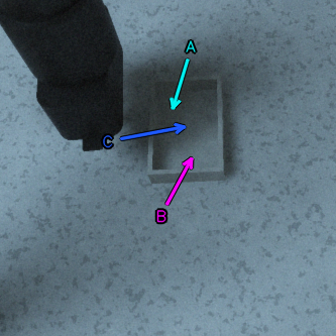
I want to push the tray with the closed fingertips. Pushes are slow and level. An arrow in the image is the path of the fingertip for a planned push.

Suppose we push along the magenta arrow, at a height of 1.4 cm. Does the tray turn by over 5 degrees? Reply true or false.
true
